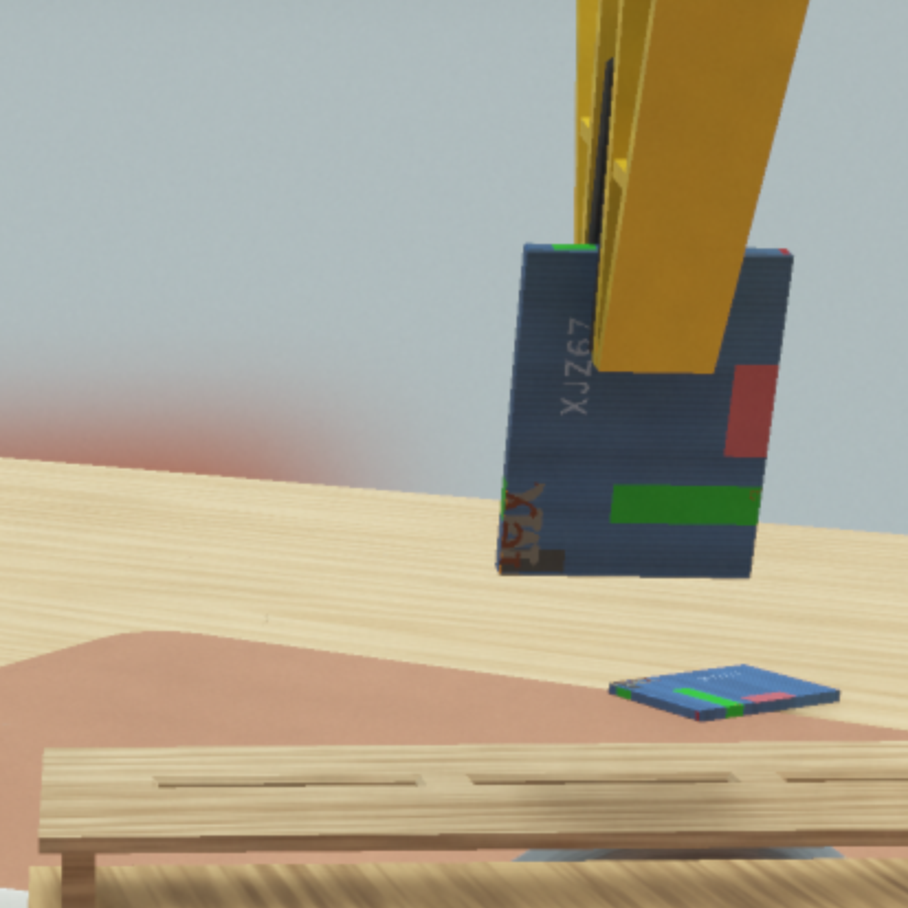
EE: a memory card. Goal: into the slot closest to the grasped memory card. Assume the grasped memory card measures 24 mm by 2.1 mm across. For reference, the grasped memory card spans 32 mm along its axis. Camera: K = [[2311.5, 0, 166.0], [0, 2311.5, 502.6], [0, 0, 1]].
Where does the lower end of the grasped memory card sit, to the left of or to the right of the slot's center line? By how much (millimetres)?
right, 1.2 mm

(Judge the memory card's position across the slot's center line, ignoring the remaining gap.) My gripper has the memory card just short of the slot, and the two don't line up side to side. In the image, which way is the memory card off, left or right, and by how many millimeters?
Right, 1.2 mm

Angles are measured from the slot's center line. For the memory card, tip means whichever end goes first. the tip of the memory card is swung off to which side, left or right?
left

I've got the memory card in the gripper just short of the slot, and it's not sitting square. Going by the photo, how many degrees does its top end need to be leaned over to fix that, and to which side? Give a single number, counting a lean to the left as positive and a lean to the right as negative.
4°

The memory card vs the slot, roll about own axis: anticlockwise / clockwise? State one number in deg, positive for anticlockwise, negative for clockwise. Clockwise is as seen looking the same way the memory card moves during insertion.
-1

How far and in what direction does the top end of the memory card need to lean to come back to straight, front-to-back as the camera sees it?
14° away from the camera

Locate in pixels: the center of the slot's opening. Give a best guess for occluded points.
(602, 778)

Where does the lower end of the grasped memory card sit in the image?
(622, 573)

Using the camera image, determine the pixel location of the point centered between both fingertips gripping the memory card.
(641, 349)

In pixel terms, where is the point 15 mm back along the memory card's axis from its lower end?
(638, 425)

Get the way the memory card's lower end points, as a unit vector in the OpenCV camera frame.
[-0.03, 0.92, 0.38]

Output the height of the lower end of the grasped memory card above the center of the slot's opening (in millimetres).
19.8 mm

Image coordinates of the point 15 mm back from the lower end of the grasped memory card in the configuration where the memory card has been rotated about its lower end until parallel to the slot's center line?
(627, 416)

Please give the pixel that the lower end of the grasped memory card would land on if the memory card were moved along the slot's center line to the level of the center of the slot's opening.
(615, 776)
